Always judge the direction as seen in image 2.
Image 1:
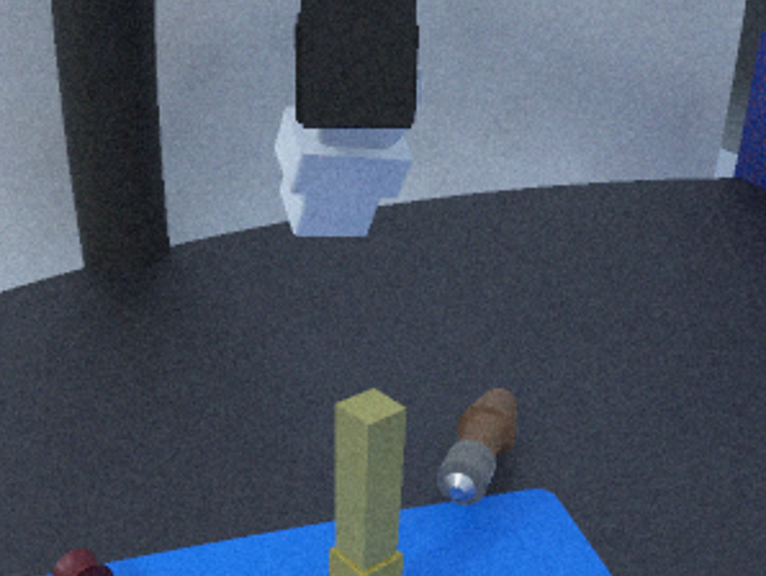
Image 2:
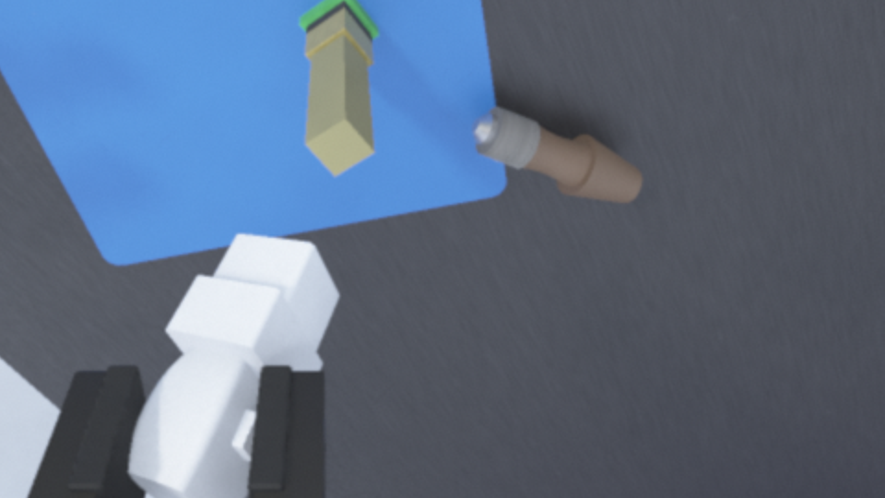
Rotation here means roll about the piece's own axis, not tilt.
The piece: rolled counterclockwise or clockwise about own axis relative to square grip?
Counterclockwise
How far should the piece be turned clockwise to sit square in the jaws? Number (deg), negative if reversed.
18
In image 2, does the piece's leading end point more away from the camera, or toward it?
Away
